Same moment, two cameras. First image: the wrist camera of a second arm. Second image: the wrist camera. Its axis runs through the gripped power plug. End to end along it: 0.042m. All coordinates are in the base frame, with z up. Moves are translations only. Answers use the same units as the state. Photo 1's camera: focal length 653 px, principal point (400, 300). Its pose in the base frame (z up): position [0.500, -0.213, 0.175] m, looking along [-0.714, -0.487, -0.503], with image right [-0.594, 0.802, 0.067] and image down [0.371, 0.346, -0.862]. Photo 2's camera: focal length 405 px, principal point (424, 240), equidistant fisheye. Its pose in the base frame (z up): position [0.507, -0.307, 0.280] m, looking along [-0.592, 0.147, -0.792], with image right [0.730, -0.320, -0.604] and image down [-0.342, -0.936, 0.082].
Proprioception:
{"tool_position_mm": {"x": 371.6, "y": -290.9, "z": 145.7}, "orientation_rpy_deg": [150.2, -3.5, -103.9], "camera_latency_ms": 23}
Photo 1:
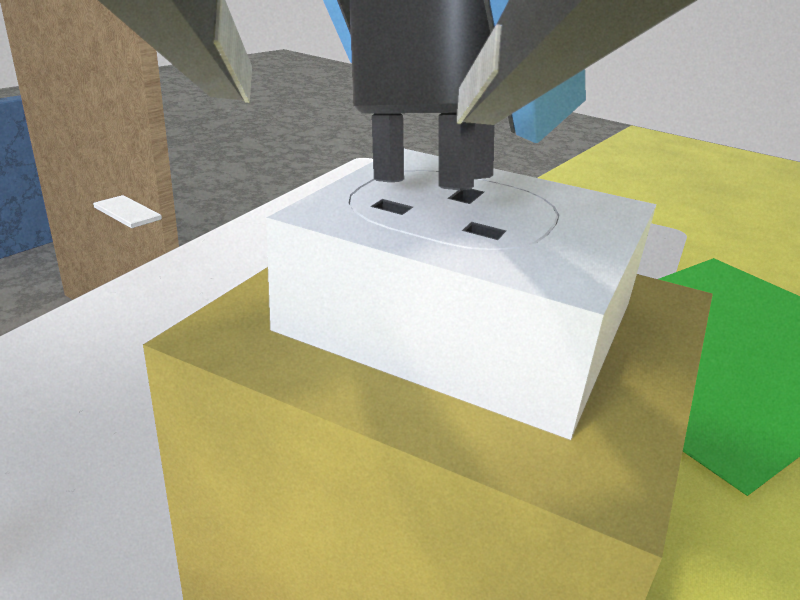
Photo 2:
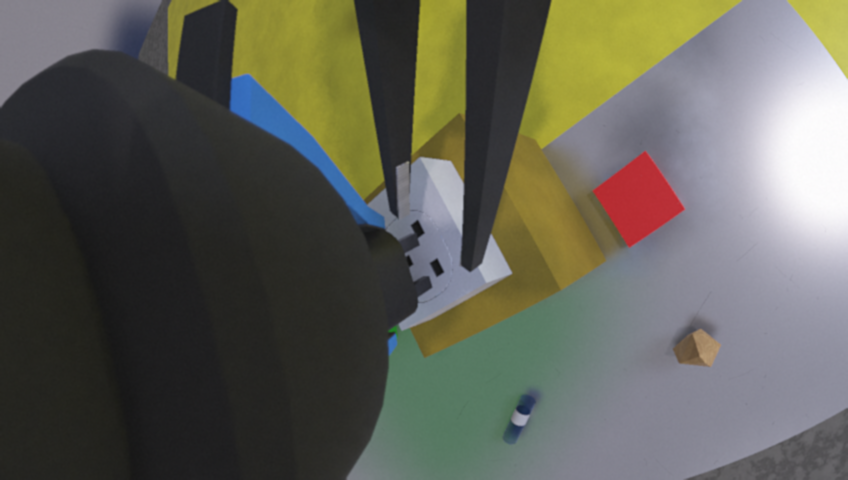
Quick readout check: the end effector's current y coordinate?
-290.9

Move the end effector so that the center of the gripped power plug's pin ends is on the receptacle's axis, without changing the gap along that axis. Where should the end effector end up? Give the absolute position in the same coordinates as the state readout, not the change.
{"x": 372.2, "y": -289.4, "z": 145.7}

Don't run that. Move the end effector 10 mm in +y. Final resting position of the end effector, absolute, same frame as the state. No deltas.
{"x": 371.6, "y": -280.9, "z": 145.7}
